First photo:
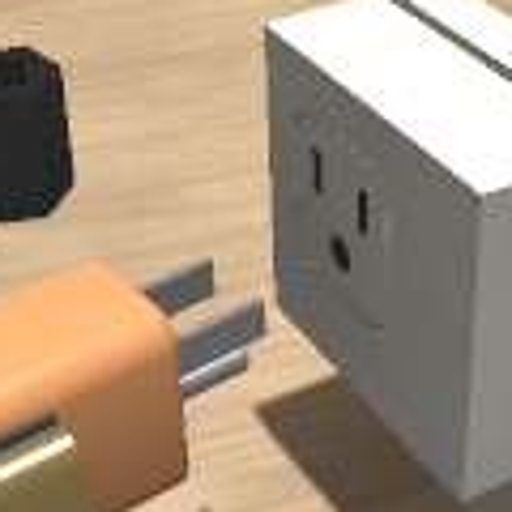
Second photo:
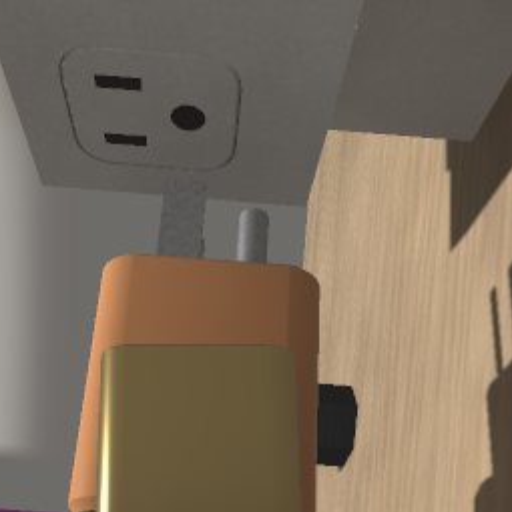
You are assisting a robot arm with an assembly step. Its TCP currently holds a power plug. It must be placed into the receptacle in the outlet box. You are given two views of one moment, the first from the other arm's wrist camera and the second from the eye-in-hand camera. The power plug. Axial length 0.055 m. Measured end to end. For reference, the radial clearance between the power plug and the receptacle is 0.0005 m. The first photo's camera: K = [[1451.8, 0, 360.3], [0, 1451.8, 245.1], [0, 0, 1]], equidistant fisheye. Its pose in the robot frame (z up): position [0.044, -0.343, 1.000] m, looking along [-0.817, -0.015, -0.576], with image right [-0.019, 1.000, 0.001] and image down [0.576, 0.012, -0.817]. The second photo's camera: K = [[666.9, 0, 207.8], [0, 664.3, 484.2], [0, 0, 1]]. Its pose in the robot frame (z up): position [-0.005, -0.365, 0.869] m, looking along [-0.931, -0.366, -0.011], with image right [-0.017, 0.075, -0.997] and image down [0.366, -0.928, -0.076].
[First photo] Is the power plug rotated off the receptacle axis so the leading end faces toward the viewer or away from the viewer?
Away
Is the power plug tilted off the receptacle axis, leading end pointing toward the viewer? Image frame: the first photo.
No
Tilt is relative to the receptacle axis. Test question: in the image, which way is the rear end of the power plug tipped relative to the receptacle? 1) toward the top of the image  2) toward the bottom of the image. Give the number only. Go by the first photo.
2
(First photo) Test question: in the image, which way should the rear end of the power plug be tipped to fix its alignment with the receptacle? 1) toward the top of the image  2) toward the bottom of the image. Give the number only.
1
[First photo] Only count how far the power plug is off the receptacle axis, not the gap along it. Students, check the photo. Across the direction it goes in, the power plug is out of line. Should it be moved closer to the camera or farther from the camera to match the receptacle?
Closer
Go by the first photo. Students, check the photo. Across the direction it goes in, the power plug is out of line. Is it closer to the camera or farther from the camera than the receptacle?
Farther
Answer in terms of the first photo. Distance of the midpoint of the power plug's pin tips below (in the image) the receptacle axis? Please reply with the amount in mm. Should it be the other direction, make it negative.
9
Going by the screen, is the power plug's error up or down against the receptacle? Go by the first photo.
The error is down on the screen.
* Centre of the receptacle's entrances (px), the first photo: x=339, y=221
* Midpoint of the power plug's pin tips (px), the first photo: x=239, y=323
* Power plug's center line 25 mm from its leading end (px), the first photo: x=94, y=393
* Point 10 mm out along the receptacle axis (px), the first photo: x=279, y=241
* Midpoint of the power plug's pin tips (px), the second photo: x=218, y=213
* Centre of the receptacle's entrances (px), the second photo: x=152, y=115
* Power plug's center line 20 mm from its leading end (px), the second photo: x=209, y=318
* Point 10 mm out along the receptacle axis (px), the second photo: x=147, y=168
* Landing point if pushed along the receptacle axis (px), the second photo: x=225, y=122
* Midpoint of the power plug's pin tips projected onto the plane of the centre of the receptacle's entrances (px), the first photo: x=339, y=286
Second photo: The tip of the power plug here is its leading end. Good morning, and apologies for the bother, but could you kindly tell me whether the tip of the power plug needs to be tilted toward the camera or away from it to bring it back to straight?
Toward
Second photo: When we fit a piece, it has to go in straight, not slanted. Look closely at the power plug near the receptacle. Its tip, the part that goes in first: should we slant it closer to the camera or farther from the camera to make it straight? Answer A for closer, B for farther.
A
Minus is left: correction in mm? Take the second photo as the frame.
-12 mm
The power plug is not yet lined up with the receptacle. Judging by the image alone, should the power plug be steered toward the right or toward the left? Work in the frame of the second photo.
Toward the left
